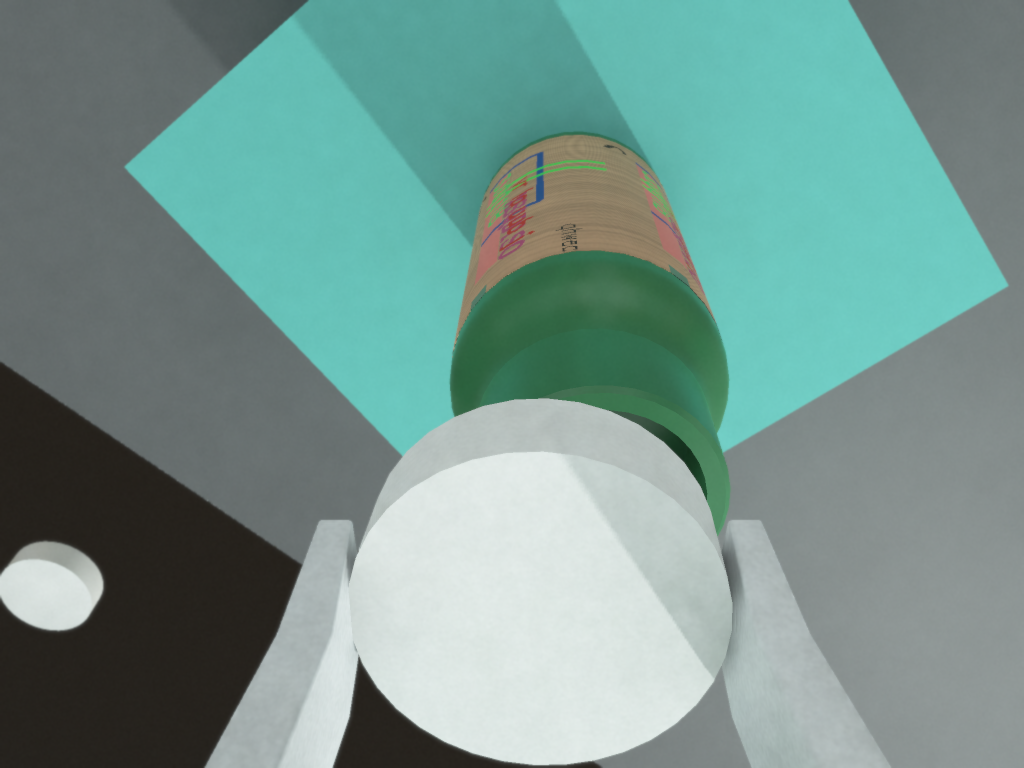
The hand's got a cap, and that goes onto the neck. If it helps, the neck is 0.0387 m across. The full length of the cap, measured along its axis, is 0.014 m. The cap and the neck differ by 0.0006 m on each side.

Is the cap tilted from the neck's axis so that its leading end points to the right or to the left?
Right
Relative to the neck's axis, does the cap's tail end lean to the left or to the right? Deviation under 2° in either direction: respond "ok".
ok
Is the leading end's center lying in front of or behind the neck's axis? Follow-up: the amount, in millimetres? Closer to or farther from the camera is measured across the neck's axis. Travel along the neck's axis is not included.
In front, 4 mm
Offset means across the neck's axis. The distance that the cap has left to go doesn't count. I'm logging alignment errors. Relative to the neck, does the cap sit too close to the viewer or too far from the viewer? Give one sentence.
It sits too close to the viewer.
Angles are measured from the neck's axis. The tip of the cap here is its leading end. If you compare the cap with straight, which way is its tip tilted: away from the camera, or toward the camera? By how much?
Away from the camera, 4.5 degrees
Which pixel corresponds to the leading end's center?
(541, 553)
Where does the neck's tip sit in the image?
(598, 503)
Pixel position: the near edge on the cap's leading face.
(532, 397)
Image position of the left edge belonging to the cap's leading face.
(372, 556)
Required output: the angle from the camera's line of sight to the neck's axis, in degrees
35.8°
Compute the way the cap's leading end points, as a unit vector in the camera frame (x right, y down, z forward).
[0.06, -0.41, 0.91]
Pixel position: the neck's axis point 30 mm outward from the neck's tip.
(611, 651)
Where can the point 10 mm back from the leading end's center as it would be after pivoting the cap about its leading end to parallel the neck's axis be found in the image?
(541, 606)
